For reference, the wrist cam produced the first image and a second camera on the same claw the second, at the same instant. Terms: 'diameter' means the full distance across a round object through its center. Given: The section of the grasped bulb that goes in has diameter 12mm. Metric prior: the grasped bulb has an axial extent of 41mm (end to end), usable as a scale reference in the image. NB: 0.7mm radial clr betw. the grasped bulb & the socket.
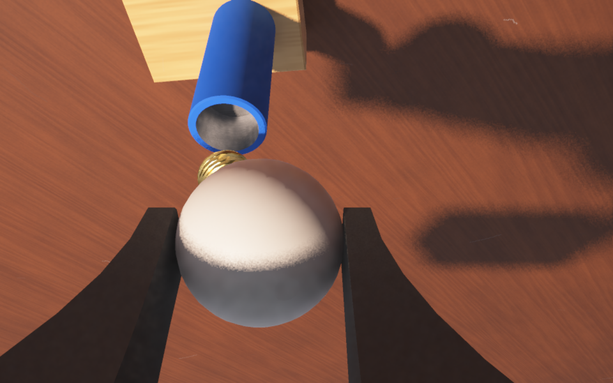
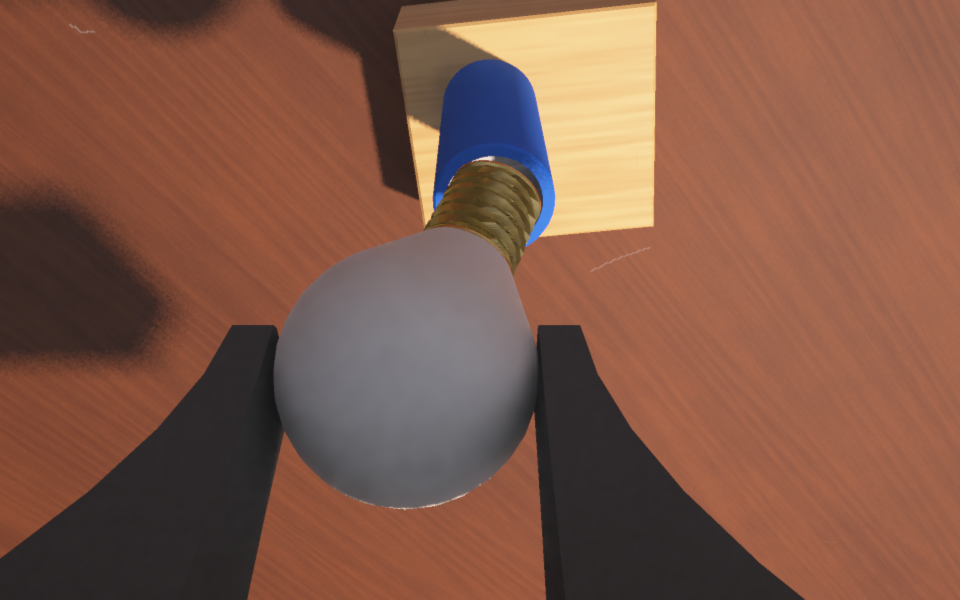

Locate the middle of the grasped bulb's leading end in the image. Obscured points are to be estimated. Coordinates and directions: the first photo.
(224, 175)
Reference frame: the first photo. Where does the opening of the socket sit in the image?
(227, 128)
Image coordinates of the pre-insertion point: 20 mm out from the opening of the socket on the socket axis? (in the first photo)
(215, 198)
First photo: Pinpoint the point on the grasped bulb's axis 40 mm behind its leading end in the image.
(284, 284)
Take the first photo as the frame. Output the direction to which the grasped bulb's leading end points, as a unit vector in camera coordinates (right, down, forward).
[-0.35, -0.42, 0.84]
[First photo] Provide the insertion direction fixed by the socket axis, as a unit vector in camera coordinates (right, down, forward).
[0.00, -0.74, 0.67]
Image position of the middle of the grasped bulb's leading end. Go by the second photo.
(497, 194)
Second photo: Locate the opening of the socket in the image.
(494, 202)
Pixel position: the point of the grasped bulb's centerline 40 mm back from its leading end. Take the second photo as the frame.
(357, 476)
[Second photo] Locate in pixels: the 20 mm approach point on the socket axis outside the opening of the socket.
(497, 276)
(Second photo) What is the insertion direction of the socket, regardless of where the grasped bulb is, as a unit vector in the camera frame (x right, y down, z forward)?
[0.00, -0.53, 0.85]
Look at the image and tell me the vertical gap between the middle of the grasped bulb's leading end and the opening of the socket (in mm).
9 mm
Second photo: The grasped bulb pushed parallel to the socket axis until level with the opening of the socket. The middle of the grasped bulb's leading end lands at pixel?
(496, 166)
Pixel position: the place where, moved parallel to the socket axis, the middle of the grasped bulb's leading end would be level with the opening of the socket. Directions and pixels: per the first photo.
(229, 146)
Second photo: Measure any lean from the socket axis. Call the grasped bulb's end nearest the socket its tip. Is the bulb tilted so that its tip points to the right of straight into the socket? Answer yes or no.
yes
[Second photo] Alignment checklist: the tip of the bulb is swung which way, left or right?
right
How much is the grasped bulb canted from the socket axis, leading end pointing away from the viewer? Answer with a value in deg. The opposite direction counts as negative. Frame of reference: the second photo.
-20
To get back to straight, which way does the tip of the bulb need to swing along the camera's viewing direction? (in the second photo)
Away from the camera
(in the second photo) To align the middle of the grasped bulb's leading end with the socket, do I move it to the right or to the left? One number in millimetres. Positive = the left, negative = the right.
+1
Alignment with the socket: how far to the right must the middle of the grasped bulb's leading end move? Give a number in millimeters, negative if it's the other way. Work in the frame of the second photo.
-1
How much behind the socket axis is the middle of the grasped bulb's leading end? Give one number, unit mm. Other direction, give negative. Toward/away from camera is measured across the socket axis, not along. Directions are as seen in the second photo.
-5
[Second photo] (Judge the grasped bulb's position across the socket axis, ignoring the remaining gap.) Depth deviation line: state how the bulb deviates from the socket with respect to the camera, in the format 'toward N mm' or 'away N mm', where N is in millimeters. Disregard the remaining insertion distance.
toward 5 mm
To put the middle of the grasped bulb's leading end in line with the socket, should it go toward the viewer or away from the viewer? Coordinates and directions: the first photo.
toward
